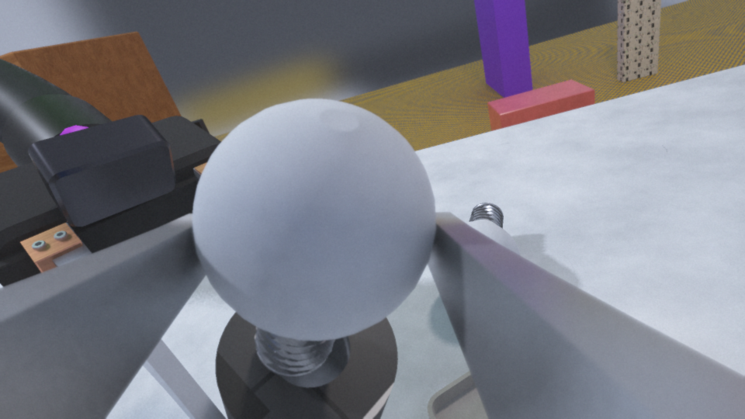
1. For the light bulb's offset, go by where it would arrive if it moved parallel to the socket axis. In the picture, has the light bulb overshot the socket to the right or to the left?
It has overshot to the left.

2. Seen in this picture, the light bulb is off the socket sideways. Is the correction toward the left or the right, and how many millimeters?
Toward the right, 6 mm

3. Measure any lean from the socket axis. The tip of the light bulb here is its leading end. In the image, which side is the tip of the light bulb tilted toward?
Left
